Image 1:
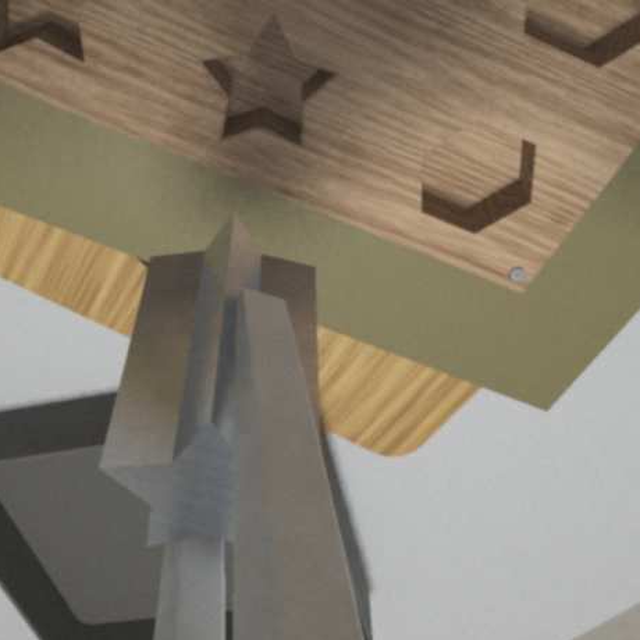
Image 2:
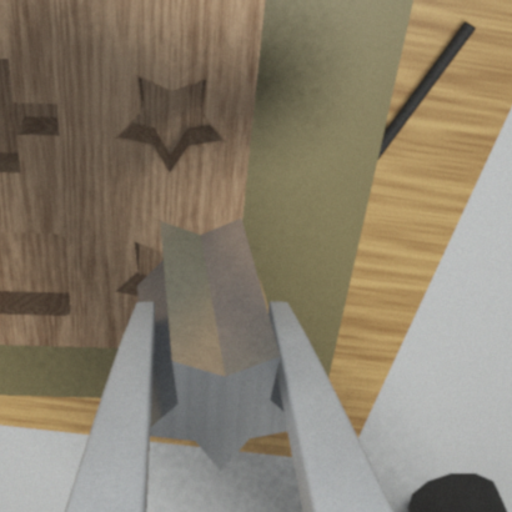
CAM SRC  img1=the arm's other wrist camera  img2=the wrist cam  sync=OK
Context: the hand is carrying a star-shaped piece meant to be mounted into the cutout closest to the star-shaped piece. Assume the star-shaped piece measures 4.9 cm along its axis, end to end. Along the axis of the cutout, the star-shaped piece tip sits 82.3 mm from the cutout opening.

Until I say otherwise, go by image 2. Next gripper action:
Tilt the star-shaped piece's back end 4° to the left, pivoting on its tip. Turn it 2° clockwise, as seen from its back end. Move the star-shaped piece 7.4 mm to the left. Then guide it straight in.
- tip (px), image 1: (232, 283)
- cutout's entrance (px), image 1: (266, 89)
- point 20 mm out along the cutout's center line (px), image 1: (263, 118)
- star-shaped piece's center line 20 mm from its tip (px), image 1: (224, 356)
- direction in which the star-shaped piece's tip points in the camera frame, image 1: [0.07, -0.65, 0.75]
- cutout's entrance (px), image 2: (171, 123)
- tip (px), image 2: (199, 266)
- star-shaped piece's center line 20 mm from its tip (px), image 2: (208, 317)
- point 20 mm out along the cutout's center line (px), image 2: (170, 149)
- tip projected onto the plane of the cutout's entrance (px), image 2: (193, 124)
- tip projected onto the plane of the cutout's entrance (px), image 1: (254, 114)
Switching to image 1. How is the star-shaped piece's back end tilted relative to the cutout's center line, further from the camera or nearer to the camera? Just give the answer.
further
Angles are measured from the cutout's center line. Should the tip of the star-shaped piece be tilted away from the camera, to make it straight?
Yes
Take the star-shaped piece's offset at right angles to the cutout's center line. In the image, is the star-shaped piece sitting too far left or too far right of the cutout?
Left
